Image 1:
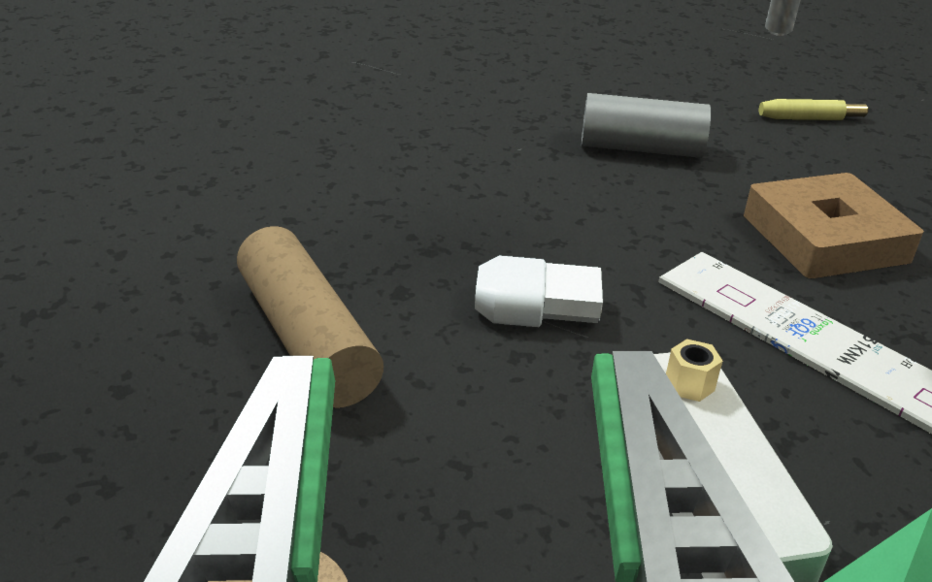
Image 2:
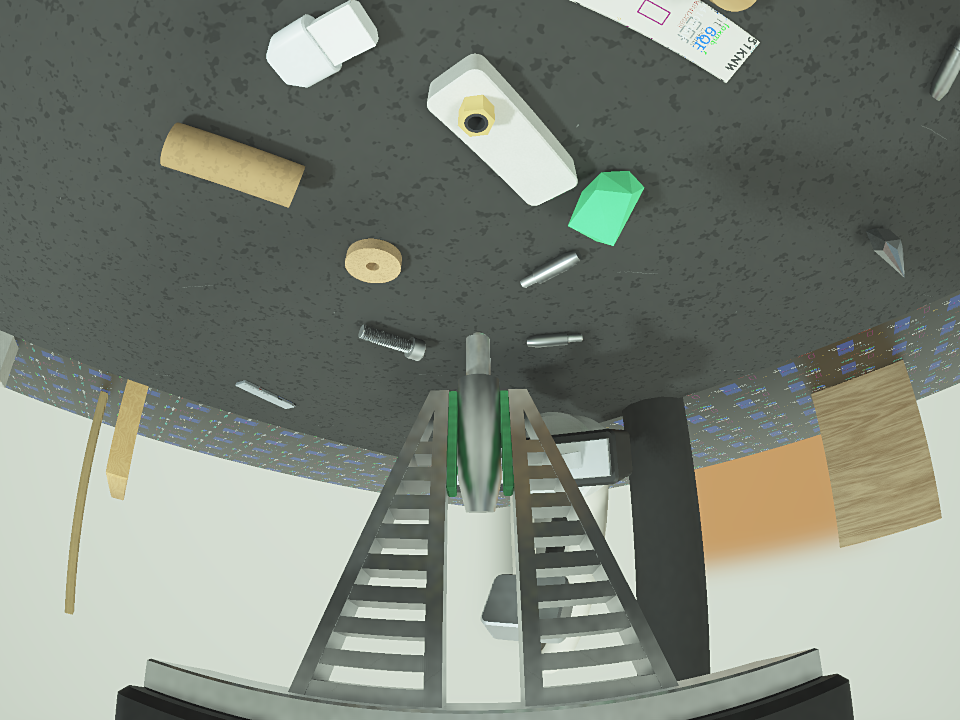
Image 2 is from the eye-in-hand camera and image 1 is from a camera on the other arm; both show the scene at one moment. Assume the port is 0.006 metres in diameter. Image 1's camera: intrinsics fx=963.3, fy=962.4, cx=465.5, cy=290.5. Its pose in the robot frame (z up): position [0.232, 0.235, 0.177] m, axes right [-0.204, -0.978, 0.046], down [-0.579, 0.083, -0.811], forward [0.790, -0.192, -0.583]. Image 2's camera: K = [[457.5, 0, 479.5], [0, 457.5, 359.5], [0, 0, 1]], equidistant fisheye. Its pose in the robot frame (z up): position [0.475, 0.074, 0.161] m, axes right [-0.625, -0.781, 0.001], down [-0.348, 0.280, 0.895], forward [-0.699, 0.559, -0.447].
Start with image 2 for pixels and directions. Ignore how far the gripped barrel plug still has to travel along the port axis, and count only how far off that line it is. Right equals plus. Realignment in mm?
-0.7 mm
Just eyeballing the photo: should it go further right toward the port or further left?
It should go further left.
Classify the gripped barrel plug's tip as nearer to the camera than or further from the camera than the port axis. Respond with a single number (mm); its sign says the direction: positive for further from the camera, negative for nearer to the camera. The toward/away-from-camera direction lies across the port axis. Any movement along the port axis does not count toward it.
0.1
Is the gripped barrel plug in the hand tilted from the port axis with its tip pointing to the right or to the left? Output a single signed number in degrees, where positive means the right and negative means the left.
-1
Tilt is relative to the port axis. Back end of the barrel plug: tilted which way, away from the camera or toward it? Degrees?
Away from the camera, 4°
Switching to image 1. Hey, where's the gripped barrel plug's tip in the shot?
[777, 31]
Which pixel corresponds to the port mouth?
[696, 354]
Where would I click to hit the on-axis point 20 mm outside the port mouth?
[712, 291]
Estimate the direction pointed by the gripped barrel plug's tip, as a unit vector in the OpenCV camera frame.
[-0.03, 0.77, 0.64]
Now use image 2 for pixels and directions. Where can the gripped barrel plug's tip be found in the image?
[477, 336]
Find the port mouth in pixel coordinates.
[476, 123]
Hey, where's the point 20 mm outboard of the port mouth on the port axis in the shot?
[476, 157]
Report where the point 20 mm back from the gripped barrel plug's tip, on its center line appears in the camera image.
[479, 420]
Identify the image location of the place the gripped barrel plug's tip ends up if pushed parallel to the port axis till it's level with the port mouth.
[478, 123]
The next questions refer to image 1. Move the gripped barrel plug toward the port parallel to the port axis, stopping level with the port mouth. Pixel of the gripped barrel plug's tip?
[699, 355]
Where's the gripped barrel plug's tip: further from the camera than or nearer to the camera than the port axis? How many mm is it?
nearer, 0.2 mm
